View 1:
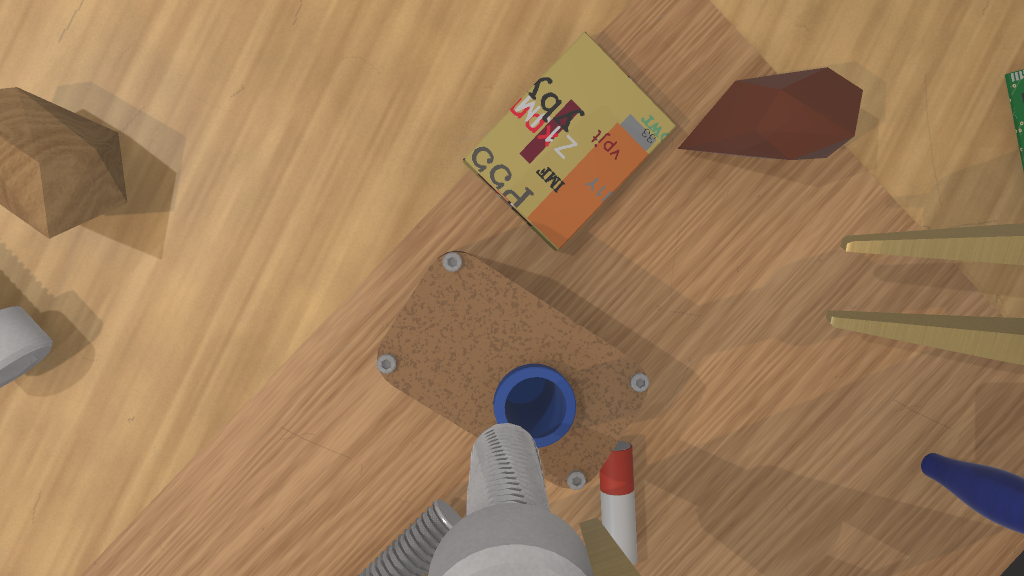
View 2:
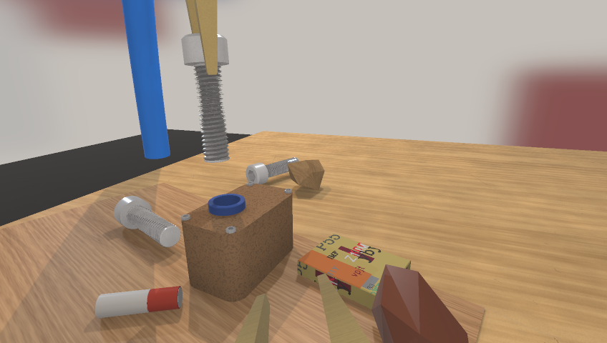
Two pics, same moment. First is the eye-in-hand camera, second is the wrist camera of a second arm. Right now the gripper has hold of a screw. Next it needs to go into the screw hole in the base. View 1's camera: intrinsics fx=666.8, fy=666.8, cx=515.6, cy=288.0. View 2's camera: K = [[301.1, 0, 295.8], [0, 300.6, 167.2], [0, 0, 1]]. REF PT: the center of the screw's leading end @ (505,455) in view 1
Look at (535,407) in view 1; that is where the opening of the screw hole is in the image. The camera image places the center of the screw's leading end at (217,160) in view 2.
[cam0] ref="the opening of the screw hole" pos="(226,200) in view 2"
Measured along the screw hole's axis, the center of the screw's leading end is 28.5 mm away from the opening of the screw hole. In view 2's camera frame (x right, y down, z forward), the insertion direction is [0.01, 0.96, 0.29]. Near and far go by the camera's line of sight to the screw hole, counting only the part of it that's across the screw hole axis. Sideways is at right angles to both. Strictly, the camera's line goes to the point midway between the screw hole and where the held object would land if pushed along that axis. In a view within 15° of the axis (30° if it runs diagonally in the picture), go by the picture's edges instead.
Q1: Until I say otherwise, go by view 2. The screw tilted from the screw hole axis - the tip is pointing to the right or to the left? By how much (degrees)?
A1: right, 1°

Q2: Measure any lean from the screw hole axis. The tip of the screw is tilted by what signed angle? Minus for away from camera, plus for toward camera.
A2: +4°

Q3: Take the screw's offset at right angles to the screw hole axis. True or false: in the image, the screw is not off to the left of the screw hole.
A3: False

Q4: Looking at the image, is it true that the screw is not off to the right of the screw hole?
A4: Yes

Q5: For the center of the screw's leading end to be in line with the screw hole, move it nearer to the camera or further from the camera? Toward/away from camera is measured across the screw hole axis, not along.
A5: nearer

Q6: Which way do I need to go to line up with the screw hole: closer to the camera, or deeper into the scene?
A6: Closer to the camera.

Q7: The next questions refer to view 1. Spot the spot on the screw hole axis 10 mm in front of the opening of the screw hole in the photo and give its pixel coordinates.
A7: (539,415)

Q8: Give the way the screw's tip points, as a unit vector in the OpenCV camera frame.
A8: [-0.03, -0.09, 1.00]

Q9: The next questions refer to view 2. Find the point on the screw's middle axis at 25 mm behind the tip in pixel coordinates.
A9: (213,127)

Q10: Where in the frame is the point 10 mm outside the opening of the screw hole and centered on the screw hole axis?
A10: (225,187)

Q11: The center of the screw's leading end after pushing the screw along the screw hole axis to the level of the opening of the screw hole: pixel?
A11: (220,194)

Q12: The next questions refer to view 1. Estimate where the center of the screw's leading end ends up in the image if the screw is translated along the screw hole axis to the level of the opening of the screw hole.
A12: (498,428)

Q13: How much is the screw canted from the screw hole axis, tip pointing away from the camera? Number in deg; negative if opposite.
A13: 0

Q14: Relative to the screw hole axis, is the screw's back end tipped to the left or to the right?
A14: left
